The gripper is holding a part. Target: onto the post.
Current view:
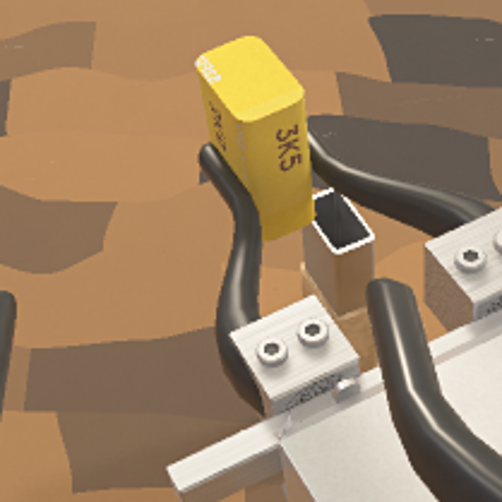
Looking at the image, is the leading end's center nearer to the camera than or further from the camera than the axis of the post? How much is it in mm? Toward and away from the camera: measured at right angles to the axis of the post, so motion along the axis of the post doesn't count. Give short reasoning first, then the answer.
Leading end at (266,199), post at (336,219)
Gap along the axis ≈ 14.7 mm
Pushed straight on, it lands at (271,245)
Its miss has a component of 20.1 px nearer to the camera
Scale that way ≈ 3.16 px/mm
Offset = 20.1 / 3.16 = 6.4 mm
So: Nearer, 6.4 mm
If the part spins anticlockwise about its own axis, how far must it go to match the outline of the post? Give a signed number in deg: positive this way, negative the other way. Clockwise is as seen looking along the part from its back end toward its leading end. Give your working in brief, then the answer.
Across its leading end, its midline runs from (236,213) to (295,186)
Matched to the post, that would run from (235,212) to (296,187)
So it's rolled about 2° anticlockwise
So: -2
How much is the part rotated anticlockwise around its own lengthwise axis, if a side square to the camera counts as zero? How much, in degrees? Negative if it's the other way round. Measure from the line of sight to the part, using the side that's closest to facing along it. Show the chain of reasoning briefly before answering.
Across its leading end, its midline runs from (236,213) to (295,186)
Square to the camera, that would run from (232,204) to (299,194)
So it's rolled about 21° anticlockwise
So: +21
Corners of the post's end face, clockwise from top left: (297,201), (337,185), (377,238), (335,255)
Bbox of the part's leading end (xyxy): [218, 159, 315, 242]
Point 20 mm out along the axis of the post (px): (333,156)
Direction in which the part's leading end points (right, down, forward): [0.15, 0.60, 0.78]
